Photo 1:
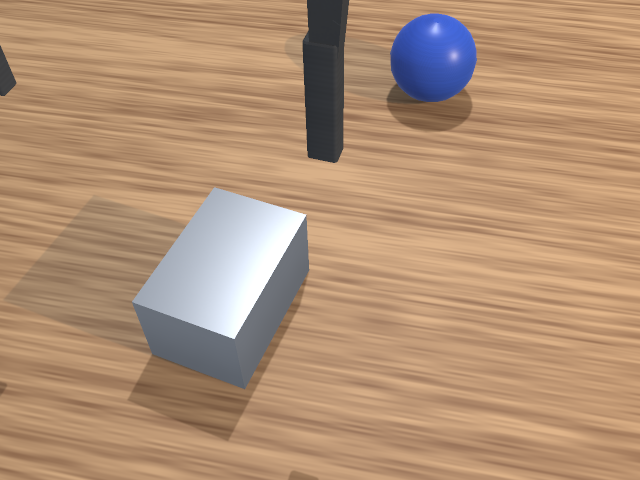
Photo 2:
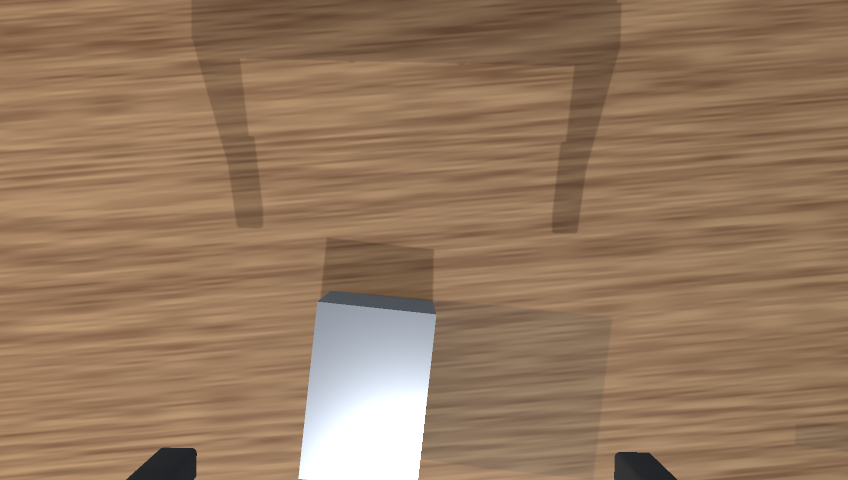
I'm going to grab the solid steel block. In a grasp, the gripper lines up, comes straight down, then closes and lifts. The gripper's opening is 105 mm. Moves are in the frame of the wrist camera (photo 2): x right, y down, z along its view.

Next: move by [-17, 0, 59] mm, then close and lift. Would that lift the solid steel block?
No

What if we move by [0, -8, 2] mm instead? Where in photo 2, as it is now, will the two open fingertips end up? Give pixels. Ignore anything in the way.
[199, 431] and [611, 435]

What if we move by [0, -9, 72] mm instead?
[268, 369] and [554, 372]

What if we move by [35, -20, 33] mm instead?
[352, 356] and [695, 361]

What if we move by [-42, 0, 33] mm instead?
[96, 424] and [443, 428]
